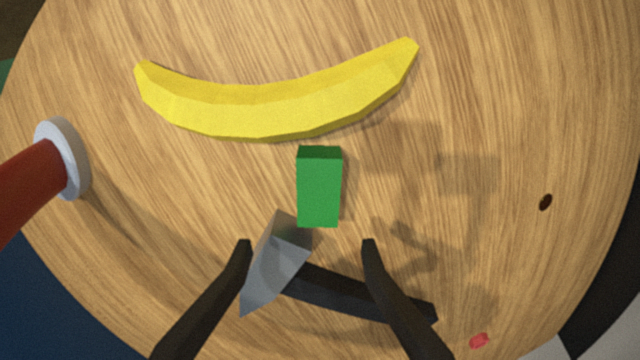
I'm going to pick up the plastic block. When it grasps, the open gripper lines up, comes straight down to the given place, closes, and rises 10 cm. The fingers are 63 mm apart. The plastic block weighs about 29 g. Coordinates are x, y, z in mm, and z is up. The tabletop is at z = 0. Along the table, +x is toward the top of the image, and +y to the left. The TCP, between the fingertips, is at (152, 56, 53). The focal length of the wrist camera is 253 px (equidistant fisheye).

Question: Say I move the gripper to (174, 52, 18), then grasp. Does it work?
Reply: Yes.

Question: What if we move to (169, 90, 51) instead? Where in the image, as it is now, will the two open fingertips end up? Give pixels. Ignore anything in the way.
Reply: (194, 219) and (300, 221)

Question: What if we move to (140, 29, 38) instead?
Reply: (299, 245) and (395, 242)

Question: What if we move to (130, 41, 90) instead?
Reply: (273, 323) and (391, 320)

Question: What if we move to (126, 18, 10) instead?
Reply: (318, 235) and (398, 233)
